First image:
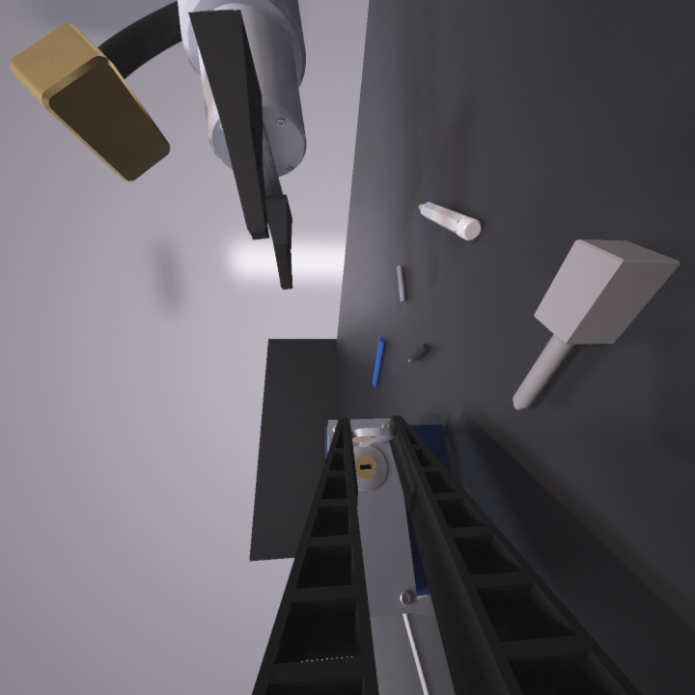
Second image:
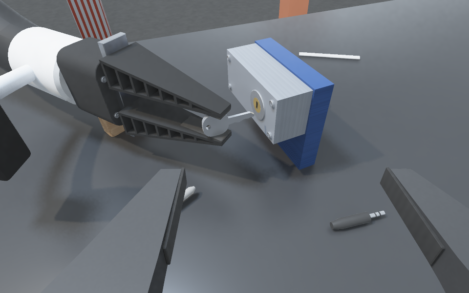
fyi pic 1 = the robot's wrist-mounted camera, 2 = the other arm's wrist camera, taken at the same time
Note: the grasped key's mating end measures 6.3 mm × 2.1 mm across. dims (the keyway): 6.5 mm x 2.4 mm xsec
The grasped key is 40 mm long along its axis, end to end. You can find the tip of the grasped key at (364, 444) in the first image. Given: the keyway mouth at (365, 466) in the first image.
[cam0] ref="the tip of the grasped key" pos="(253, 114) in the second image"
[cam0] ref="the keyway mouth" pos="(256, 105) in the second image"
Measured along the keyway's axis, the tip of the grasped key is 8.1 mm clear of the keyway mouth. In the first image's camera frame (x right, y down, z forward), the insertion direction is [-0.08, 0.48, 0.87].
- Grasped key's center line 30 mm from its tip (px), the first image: (372, 435)
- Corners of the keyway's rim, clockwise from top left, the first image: (359, 464), (371, 464), (371, 469), (360, 469)
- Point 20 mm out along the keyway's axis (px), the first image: (371, 462)
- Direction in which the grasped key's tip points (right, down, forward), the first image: [-0.06, 0.46, 0.89]
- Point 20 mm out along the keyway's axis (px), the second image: (233, 111)
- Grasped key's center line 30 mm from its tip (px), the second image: (215, 124)
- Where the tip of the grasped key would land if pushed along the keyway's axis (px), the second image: (263, 111)
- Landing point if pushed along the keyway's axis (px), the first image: (362, 447)

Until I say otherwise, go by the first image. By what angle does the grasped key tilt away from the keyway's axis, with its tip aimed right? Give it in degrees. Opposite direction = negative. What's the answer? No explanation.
1.2

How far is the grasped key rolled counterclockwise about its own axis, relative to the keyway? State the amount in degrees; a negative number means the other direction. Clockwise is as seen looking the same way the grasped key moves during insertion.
-0.1

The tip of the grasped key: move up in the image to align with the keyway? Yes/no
No

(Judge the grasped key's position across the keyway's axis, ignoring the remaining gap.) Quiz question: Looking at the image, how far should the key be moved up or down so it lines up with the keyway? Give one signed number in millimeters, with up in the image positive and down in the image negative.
-10 mm

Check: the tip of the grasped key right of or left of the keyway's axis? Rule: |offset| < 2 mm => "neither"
neither

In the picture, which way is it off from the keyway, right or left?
left

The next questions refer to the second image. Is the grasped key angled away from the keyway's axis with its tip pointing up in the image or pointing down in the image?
Down
